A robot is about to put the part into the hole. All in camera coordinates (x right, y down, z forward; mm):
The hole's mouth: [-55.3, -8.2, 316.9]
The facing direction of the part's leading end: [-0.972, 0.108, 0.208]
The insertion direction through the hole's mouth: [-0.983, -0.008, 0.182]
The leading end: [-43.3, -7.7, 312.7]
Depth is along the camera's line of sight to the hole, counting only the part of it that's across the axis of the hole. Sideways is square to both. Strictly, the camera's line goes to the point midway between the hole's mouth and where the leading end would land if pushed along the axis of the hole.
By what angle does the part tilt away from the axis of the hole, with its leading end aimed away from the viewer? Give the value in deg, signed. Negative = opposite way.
1

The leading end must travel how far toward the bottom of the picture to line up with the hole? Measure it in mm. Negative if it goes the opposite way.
0

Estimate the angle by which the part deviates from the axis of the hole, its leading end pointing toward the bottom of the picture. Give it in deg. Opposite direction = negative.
7

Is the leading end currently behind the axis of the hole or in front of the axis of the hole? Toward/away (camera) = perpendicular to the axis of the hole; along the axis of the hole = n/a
In front
